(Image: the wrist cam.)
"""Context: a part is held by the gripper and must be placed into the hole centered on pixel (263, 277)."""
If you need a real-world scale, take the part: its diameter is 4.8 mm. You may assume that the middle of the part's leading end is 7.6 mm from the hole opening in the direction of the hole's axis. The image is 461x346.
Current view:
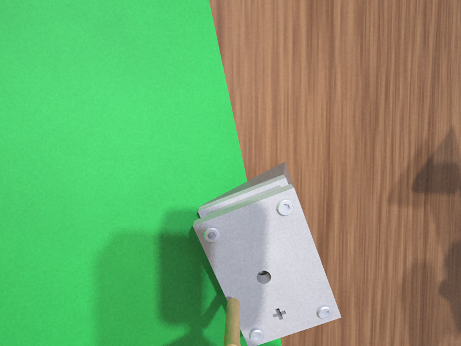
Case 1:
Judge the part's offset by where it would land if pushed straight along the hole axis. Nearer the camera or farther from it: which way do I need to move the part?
Nearer the camera.
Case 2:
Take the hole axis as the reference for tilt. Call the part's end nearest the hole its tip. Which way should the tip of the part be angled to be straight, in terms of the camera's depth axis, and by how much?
Toward the camera, 12°
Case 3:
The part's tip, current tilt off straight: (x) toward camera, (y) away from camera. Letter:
y
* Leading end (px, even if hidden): [233, 303]
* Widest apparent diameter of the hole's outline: 14 px
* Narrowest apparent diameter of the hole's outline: 13 px
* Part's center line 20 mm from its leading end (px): [232, 335]
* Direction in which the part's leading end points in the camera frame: [0.03, -0.01, 1.00]
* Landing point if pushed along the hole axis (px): [233, 290]
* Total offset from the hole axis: 13 mm
